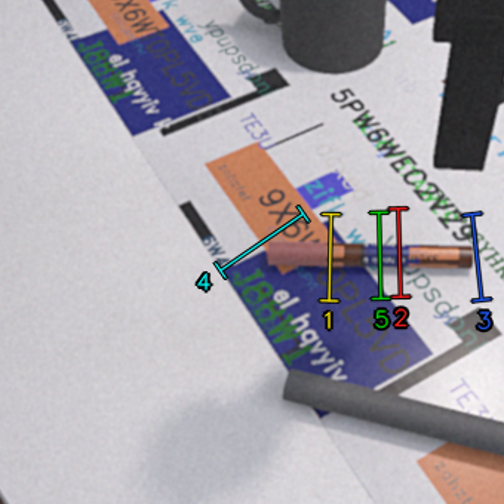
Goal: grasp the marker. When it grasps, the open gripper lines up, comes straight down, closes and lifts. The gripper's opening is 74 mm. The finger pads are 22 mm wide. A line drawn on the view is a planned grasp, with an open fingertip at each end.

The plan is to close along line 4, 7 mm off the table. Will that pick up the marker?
No.
